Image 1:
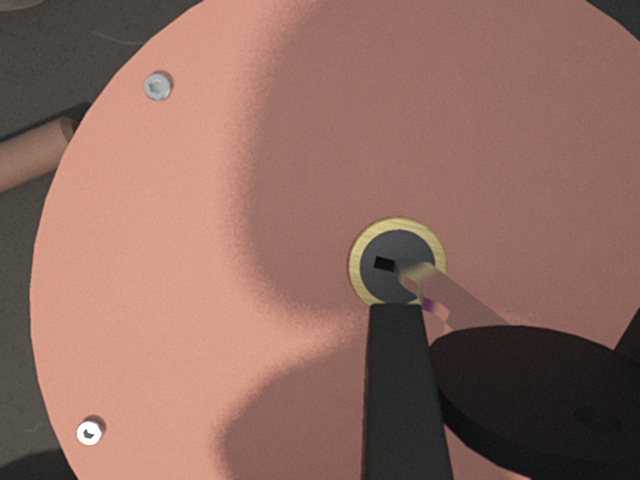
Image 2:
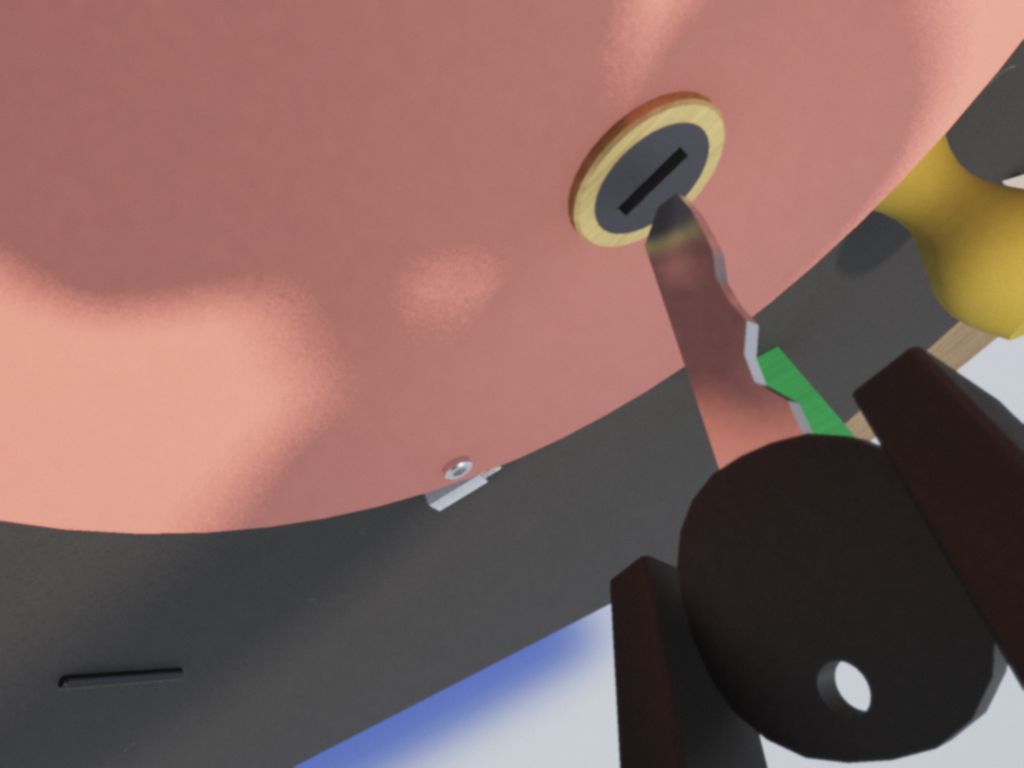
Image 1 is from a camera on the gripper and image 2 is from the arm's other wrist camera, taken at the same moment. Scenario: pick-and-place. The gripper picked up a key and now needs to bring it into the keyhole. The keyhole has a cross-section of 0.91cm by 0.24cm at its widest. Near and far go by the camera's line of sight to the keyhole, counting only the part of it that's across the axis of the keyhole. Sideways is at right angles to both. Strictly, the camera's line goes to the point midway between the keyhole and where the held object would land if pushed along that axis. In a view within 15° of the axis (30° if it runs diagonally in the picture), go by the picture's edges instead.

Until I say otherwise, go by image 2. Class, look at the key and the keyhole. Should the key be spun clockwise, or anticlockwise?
clockwise
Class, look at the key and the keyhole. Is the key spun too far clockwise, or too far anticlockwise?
anticlockwise
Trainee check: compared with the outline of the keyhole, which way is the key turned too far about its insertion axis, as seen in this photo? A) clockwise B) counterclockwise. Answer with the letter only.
B
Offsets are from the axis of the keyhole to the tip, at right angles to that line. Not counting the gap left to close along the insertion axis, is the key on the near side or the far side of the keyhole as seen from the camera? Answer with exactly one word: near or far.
far
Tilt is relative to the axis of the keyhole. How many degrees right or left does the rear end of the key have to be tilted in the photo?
16.1° right.
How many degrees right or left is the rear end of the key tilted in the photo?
16.1° left.
